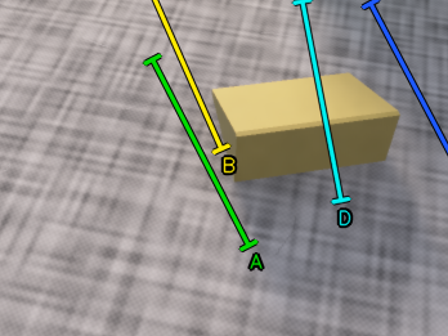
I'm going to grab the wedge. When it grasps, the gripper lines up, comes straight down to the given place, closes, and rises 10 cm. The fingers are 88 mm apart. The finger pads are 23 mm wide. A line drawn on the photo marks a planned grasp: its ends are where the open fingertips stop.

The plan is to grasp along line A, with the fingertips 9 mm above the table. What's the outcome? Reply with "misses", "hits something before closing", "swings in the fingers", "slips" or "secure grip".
slips
